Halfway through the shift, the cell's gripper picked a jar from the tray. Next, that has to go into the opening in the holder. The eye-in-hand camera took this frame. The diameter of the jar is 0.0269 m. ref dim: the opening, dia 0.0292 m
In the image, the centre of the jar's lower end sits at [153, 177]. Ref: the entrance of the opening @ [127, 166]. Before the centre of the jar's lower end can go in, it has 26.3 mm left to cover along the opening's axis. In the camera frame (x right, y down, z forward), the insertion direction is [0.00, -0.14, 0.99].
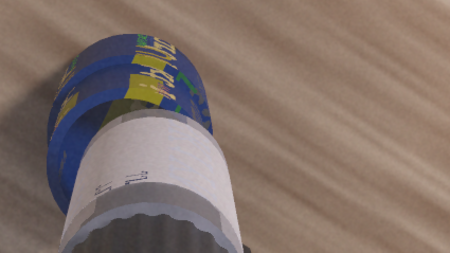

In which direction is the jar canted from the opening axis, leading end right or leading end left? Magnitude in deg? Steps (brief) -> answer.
Leading end at [153, 177]
20 mm back along its center line: [152, 222]
If it were straight, that would be at [153, 222]
The difference has a component of 1.8 px left
At about 6.25 px/mm, that's 1.8 / 6.25 = 0.3 mm
Its rear end leans asin(0.3 / 20) = 1° that way, so its leading end points right
=> Right, 1°

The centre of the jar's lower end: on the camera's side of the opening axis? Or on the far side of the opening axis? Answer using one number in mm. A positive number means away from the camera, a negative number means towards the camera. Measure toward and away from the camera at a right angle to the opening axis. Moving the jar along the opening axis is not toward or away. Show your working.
Leading end at [153, 177], opening at [127, 166]
Gap along the axis ≈ 26.3 mm
Pushed straight in, it lands at [153, 132]
Its miss has a component of 35.1 px towards the camera
Scale that way ≈ 4.65 px/mm
Offset = 35.1 / 4.65 = 7.5 mm
=> -7.5

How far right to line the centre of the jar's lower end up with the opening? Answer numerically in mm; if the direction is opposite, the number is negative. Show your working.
Leading end at [153, 177], opening at [127, 166]
Gap along the axis ≈ 26.3 mm
Pushed straight in, it lands at [153, 132]
Its miss has a component of 24.4 px right
Scale that way ≈ 4.83 px/mm
Offset = 24.4 / 4.83 = 5.1 mm
=> -5.1

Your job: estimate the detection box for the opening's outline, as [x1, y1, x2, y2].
[57, 98, 197, 233]

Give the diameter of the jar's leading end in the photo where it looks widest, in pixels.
127 px

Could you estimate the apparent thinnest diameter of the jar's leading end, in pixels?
121 px

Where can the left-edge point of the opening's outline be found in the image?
[57, 164]

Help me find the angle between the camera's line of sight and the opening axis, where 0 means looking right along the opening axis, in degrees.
20°

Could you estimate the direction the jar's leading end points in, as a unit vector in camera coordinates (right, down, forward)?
[0.01, -0.14, 0.99]

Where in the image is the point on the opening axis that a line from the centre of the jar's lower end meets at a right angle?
[124, 217]

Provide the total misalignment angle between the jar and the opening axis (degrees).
1°

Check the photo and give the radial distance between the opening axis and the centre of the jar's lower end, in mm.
9.1 mm
